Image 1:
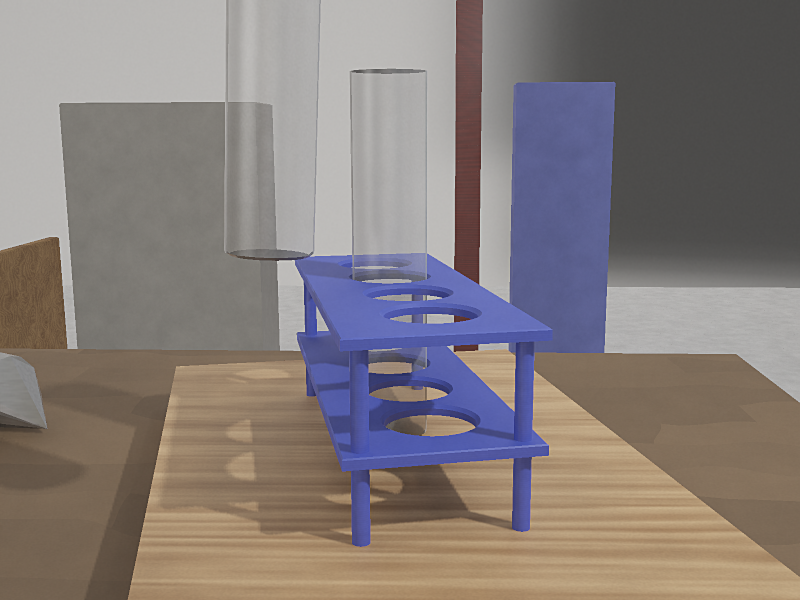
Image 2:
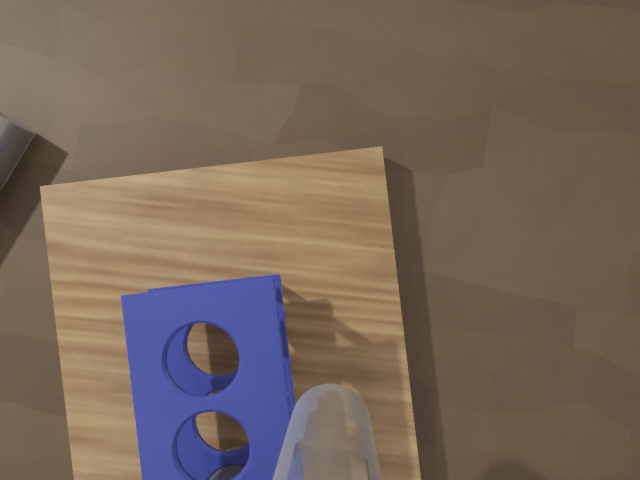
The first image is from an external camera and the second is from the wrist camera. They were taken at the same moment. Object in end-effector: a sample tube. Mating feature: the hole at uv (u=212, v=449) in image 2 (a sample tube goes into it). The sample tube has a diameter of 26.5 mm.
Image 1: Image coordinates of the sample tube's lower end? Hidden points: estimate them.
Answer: [269, 254]
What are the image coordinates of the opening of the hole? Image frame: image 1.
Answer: [407, 292]
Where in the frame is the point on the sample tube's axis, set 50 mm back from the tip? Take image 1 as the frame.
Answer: [272, 81]
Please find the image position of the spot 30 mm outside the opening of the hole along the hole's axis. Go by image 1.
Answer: [407, 198]
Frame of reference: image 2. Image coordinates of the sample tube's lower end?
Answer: [330, 422]
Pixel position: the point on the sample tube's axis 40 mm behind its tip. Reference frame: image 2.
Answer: [328, 471]
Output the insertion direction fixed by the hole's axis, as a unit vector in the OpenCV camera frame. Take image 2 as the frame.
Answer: [0.00, 0.00, 1.00]
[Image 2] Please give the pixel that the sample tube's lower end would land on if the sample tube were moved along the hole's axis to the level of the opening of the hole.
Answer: [329, 409]
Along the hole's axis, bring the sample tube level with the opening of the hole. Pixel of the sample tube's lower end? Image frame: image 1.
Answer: [271, 303]
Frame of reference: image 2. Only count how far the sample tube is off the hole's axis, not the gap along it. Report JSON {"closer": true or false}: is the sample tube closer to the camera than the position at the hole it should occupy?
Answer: {"closer": true}
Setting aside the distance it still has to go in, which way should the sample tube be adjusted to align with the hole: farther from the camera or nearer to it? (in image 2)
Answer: Farther
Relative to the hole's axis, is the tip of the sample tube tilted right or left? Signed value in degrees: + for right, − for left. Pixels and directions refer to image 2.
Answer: 2.7
